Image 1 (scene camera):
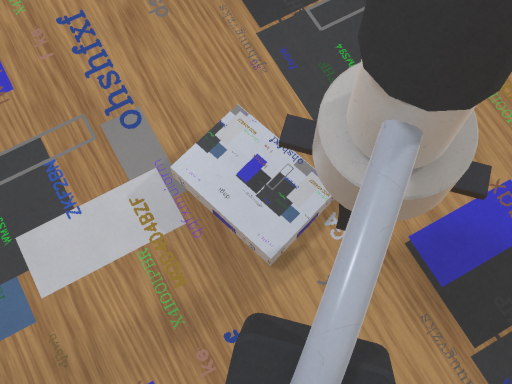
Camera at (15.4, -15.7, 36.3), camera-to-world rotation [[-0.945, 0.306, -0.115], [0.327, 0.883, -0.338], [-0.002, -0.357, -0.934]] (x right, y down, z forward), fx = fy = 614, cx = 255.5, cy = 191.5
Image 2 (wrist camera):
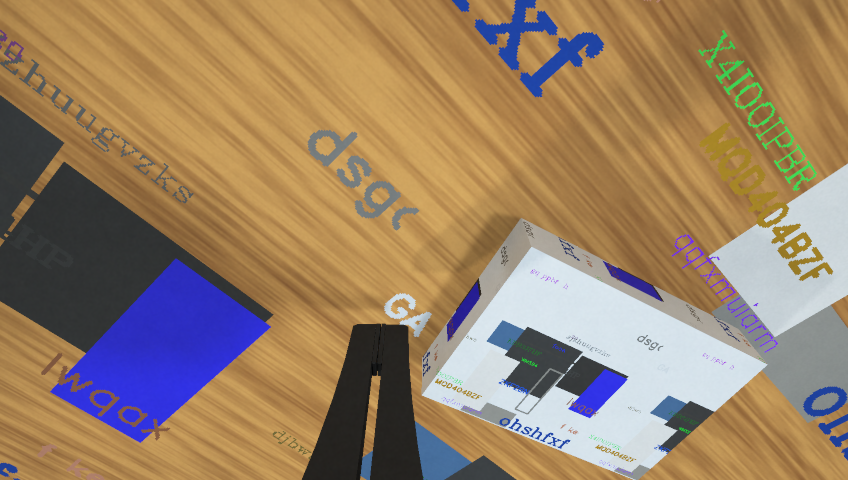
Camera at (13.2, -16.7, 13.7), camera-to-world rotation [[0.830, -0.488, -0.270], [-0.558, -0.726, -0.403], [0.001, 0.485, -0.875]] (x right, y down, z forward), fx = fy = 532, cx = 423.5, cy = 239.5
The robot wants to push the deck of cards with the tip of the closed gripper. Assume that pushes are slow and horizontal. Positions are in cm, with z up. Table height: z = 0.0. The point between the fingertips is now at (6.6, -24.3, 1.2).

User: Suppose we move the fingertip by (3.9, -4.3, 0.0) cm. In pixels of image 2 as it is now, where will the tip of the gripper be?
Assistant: (566, 365)

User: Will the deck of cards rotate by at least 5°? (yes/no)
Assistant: no

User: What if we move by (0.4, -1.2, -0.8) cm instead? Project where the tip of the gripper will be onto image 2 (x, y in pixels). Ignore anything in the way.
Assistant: (417, 331)
